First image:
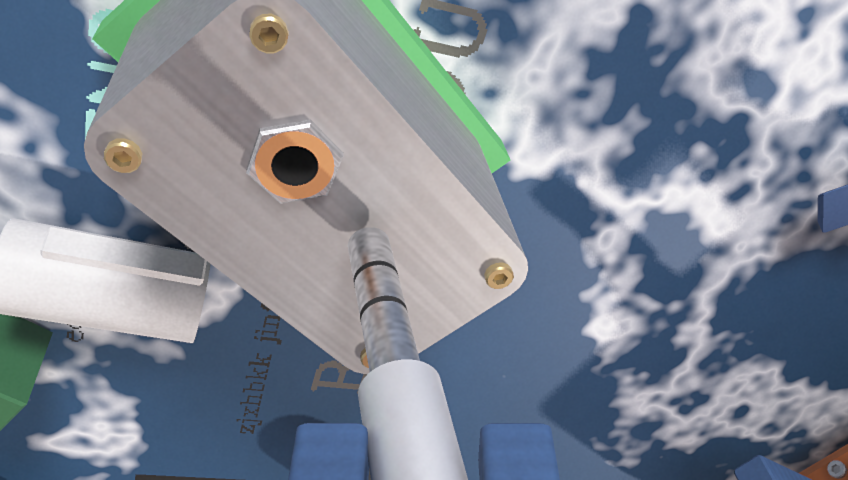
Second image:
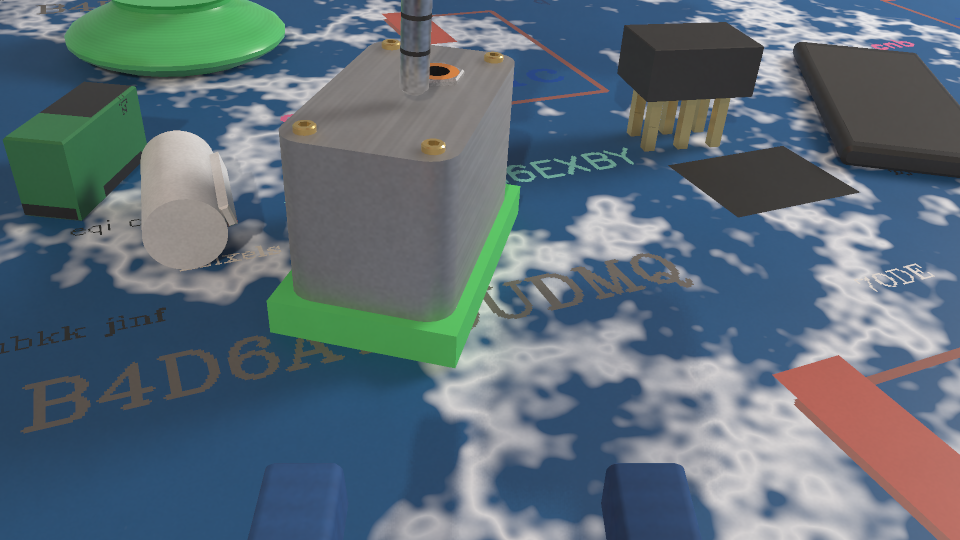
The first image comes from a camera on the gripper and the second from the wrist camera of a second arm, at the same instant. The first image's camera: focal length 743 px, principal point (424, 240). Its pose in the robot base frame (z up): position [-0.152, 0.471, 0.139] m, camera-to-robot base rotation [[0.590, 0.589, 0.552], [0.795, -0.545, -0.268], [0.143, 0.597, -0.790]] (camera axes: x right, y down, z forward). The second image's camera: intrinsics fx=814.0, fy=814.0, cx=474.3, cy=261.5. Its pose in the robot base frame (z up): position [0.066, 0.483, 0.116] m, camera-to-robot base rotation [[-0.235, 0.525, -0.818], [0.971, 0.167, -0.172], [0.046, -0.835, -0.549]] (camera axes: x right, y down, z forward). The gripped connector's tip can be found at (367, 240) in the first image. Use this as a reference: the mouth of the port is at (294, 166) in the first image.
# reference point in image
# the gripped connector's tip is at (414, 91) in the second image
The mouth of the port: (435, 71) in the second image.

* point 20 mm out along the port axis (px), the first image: (295, 253)
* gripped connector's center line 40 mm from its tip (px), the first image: (414, 457)
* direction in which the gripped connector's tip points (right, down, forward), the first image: [-0.19, -0.59, 0.78]
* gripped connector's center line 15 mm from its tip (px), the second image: (416, 23)
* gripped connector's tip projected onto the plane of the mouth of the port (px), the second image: (414, 96)
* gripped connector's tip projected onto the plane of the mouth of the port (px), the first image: (367, 236)

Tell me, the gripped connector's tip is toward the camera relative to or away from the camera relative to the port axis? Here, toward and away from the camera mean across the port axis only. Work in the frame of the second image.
toward

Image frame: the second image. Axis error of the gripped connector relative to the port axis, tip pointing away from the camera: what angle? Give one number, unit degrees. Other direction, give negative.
2

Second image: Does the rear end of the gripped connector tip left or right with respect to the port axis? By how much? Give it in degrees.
right, 1 degree

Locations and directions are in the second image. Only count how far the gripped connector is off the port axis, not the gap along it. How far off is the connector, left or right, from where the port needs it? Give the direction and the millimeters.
4.9 mm left

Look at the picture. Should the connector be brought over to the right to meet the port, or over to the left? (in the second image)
right
